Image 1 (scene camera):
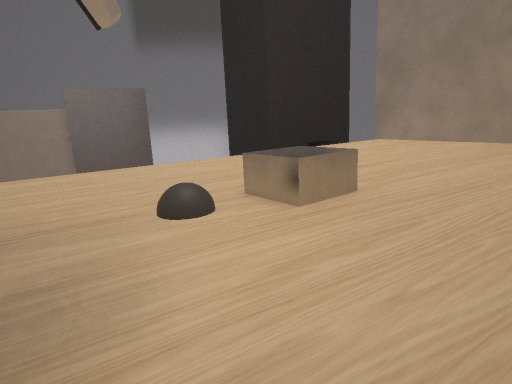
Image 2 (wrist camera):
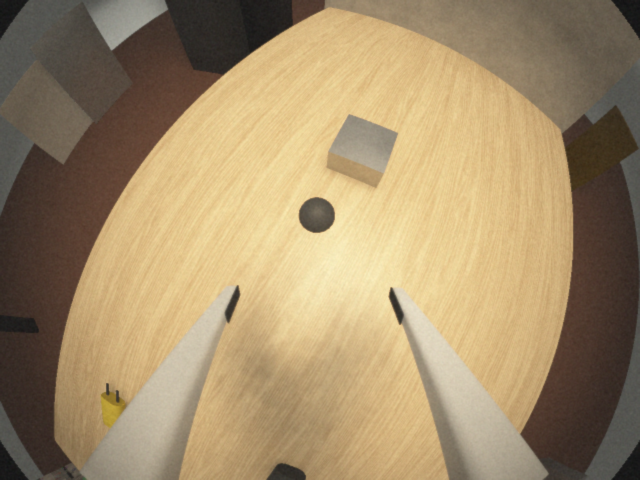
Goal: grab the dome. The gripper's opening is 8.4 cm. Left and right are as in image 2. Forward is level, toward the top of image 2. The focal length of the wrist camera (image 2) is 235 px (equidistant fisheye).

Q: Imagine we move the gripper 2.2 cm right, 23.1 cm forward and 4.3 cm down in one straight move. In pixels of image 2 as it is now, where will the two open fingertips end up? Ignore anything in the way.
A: [298, 80] and [371, 83]

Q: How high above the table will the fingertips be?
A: 4.3 cm

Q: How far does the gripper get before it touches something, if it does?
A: All the way

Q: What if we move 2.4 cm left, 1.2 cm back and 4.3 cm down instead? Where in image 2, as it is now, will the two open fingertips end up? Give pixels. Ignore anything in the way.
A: [227, 306] and [339, 310]

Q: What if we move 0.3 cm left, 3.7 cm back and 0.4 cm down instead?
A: [236, 353] and [382, 355]

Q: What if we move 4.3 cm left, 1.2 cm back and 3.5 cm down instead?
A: [199, 305] and [312, 311]

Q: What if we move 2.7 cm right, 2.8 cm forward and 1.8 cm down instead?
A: [291, 249] and [416, 250]

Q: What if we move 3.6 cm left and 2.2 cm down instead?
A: [201, 288] and [324, 294]

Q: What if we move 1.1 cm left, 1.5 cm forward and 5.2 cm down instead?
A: [248, 274] and [354, 276]

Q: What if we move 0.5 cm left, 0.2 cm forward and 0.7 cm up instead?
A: [226, 285] and [384, 287]
